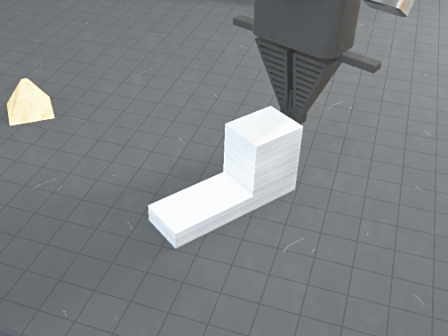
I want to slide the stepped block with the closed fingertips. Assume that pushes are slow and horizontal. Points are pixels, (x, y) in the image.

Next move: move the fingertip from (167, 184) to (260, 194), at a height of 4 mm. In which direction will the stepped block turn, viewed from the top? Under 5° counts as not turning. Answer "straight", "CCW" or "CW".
CCW
